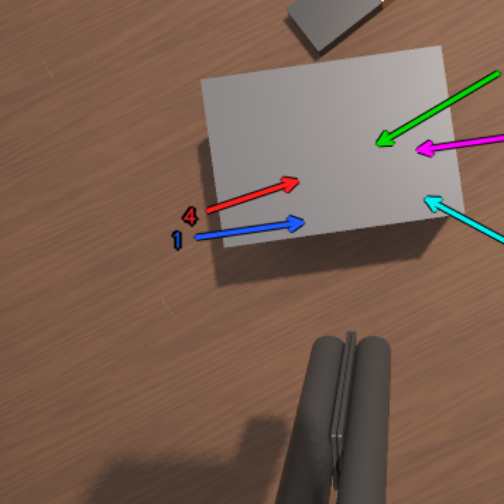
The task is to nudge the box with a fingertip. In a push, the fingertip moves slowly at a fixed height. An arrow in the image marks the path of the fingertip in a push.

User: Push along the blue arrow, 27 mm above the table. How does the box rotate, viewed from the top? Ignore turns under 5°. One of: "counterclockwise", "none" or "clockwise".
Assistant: counterclockwise
